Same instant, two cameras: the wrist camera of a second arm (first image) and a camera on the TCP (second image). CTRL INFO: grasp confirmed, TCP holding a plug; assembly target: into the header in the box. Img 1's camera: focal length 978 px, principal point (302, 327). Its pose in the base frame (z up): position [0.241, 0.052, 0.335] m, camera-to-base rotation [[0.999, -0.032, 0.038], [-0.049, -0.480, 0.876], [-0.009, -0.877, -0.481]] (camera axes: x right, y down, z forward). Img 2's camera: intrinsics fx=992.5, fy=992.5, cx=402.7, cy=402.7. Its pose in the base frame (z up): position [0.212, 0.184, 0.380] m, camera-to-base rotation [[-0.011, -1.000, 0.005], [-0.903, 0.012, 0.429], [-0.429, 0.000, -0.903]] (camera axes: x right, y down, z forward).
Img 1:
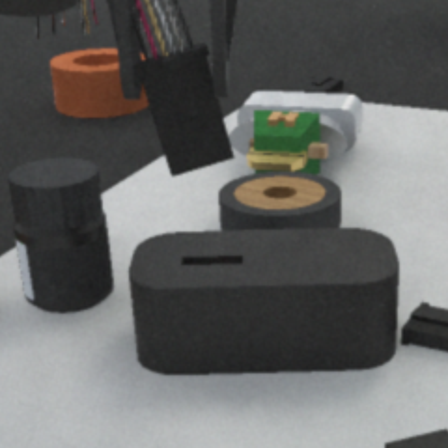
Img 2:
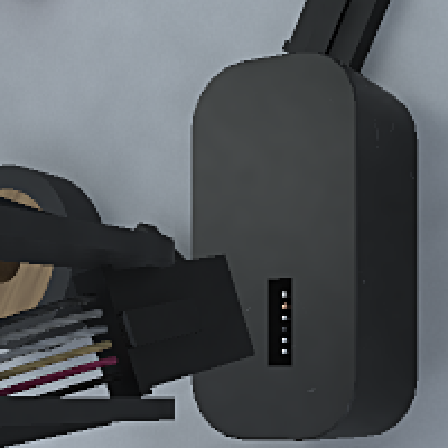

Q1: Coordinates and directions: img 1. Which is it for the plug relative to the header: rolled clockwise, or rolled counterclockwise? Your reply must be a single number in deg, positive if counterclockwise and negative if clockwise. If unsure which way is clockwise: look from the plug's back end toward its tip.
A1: 12
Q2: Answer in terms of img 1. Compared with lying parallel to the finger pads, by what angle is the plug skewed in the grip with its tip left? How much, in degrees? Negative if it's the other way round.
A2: -12
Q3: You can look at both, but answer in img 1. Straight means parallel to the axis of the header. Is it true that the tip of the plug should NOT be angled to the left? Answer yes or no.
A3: no
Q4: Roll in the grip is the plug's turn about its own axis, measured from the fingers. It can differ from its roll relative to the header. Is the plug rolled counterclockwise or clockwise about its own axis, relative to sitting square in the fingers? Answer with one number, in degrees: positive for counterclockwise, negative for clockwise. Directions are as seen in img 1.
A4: 12
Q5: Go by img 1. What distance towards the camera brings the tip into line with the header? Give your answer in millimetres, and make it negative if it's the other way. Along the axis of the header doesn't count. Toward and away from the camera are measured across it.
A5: -9.4
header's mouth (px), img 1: (212, 260)
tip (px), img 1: (202, 165)
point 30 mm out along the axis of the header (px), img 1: (205, 145)
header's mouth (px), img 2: (279, 322)
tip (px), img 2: (229, 308)
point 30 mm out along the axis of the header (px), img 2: (170, 307)
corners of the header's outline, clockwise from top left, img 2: (267, 279), (291, 277), (291, 366), (267, 366)
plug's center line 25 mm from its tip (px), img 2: (112, 335)
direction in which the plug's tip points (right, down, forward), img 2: [0.42, -0.22, 0.88]
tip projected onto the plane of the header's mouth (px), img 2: (326, 322)
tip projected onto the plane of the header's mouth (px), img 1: (208, 276)
